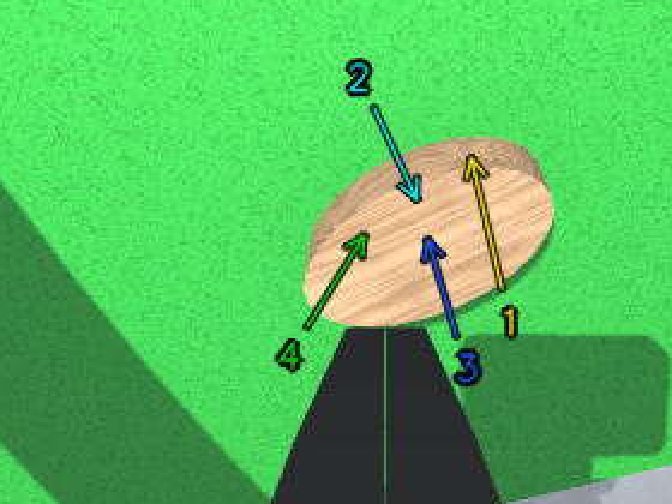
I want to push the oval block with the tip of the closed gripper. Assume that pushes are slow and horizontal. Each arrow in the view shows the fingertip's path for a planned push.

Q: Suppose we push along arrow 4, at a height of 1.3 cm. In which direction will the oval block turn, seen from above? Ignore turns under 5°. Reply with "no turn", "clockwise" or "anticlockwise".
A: clockwise

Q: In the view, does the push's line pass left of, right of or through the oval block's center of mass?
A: Left of it

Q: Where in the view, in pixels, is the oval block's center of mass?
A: (424, 232)

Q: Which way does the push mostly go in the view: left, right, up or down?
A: up

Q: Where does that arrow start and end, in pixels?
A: From (306, 327) to (364, 235)
